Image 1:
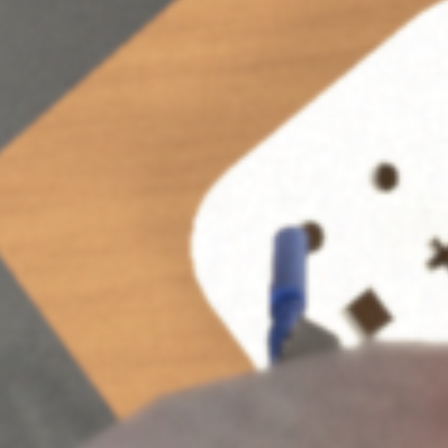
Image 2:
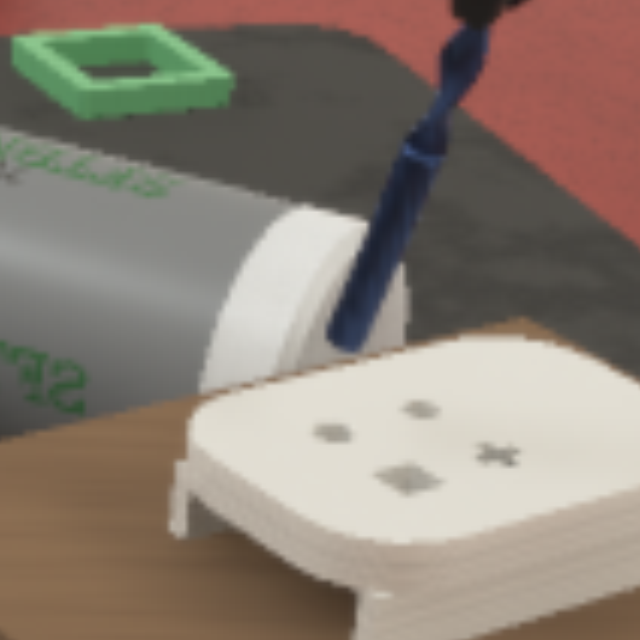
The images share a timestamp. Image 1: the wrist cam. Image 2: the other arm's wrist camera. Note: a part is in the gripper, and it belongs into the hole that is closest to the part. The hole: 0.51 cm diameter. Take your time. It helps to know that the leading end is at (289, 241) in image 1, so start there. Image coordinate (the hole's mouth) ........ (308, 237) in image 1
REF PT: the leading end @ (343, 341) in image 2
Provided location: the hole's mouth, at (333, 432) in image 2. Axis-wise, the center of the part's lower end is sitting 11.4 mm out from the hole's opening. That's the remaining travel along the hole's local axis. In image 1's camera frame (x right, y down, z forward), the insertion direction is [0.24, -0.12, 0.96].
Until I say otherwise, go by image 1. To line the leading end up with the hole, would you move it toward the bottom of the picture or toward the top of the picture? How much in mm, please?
Down, 0.1 mm

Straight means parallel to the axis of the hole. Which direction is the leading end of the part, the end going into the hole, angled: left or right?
left

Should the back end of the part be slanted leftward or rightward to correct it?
It should be slanted leftward.

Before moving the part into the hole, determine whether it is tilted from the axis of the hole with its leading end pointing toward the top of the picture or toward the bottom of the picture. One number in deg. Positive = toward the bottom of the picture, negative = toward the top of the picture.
-13.1

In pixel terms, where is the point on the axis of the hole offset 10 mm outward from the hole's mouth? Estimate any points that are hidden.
(292, 240)

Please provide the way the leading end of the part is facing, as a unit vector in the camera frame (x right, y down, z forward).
[0.03, -0.34, 0.94]

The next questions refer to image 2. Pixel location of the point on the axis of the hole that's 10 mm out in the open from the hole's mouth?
(343, 352)

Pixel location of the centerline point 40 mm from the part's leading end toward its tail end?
(465, 49)

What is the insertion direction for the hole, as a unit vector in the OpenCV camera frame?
[-0.09, 0.87, 0.49]

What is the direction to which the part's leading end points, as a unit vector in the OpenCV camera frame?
[-0.29, 0.70, 0.66]

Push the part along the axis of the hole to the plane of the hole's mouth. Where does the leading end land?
(332, 431)

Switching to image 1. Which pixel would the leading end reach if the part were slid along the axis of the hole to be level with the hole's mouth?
(307, 236)

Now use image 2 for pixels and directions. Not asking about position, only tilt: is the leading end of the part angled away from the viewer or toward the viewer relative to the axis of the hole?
Away
